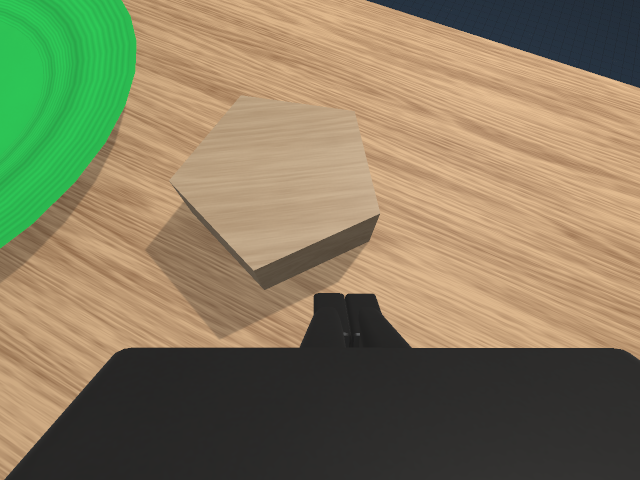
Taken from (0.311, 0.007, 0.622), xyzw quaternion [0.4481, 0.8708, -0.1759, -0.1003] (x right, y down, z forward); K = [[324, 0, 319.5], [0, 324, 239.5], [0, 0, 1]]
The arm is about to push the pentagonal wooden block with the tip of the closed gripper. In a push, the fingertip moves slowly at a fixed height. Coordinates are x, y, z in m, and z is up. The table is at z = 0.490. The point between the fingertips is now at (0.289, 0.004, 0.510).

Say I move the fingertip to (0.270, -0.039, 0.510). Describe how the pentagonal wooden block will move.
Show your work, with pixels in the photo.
The push goes from (343, 318) to (277, 213).
In the photo, it goes mostly up.
The center of mass is at (283, 186). Projected to the push's height, it's at (281, 177).
The push's line passes left of the center of mass.
Pushing up, left of the center of mass, turns it clockwise.
Answer: It slides, and turns clockwise by about 20° (seen from above).

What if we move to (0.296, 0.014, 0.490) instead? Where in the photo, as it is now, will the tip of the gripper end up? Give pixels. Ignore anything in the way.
(351, 357)

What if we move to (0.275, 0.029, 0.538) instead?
(461, 312)

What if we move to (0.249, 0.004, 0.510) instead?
(402, 231)
